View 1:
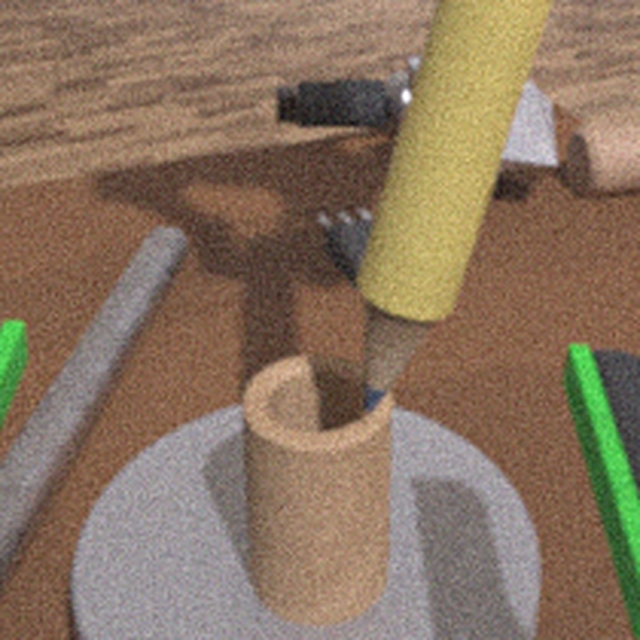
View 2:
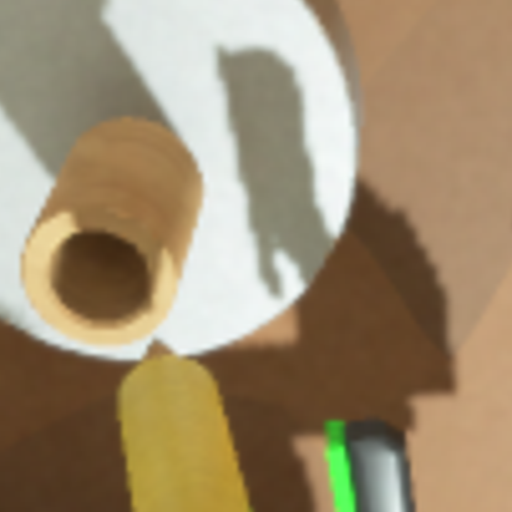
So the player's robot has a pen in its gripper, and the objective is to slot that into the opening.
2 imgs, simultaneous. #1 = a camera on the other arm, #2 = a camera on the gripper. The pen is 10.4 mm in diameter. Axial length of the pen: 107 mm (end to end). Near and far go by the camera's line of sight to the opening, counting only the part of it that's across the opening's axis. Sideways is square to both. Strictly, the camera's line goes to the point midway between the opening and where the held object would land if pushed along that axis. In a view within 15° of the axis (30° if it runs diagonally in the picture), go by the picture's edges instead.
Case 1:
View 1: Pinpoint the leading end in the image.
[369, 409]
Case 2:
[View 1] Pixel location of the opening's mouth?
[317, 396]
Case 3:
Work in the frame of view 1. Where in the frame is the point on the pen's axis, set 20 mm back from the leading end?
[418, 249]
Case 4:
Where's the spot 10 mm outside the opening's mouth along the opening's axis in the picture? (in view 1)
[316, 323]
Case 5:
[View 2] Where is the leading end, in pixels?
[156, 340]
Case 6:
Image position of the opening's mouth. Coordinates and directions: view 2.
[97, 279]
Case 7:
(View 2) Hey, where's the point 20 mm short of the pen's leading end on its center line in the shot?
[173, 423]
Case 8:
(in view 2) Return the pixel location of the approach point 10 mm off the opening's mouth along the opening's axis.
[81, 322]
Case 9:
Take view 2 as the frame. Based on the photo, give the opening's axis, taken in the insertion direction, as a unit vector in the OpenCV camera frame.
[0.04, -0.60, 0.80]
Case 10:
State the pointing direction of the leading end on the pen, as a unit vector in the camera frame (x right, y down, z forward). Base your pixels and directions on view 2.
[-0.20, -0.54, 0.82]
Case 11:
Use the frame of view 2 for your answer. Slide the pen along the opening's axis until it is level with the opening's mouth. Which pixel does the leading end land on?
[160, 327]
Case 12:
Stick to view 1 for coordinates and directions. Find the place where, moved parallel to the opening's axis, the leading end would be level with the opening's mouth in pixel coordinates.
[369, 433]
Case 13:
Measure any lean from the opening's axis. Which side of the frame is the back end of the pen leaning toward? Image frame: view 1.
Right
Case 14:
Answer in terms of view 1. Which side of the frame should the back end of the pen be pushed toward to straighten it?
Left
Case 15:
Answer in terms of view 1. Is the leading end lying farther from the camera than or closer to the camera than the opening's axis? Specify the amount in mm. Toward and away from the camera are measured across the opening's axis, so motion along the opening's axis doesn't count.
6.5 mm closer
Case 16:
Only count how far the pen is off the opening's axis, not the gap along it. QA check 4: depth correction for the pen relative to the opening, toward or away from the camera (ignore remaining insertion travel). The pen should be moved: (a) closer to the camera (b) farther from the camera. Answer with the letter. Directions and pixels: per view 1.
b
